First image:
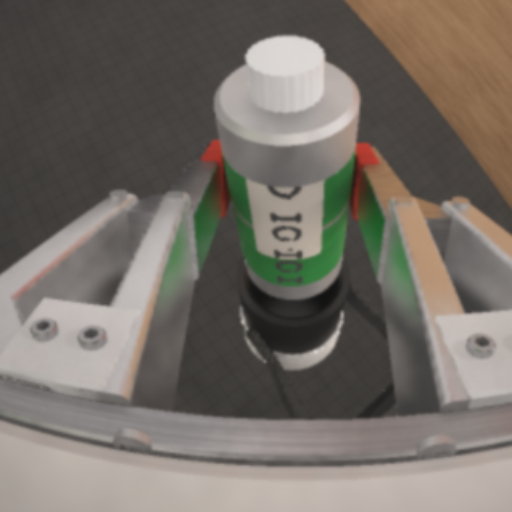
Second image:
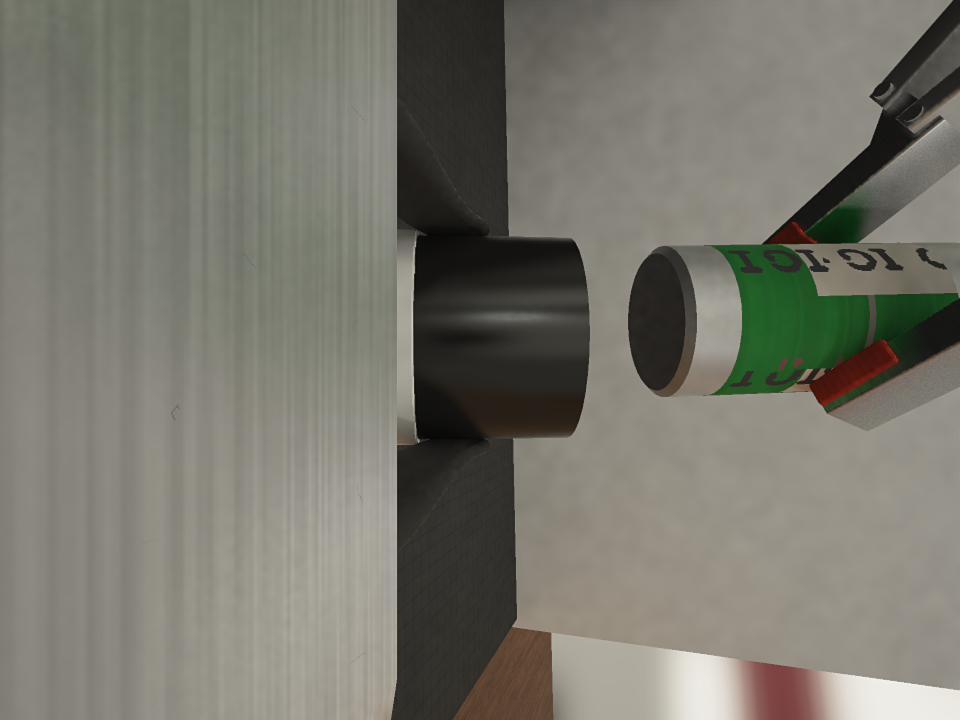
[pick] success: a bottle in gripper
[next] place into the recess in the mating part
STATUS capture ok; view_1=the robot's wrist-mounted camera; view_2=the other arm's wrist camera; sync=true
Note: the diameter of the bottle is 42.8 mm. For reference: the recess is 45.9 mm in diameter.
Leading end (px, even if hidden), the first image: (293, 258)
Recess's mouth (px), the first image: (293, 274)
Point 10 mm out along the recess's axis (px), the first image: (294, 264)
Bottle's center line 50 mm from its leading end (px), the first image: (290, 184)
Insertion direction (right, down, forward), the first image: [-0.02, 0.68, 0.73]
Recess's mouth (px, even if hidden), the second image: (563, 338)
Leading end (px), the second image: (653, 322)
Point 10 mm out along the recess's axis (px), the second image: (597, 338)
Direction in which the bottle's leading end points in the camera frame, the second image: [-1.00, 0.03, -0.09]
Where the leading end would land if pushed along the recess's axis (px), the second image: (566, 322)
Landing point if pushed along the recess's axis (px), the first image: (292, 284)

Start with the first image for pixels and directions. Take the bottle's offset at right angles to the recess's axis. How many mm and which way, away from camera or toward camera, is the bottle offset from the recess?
6 mm toward the camera.

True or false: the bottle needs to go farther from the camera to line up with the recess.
True

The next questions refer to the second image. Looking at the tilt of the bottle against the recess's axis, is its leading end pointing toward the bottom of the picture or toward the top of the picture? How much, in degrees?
Down, 2°
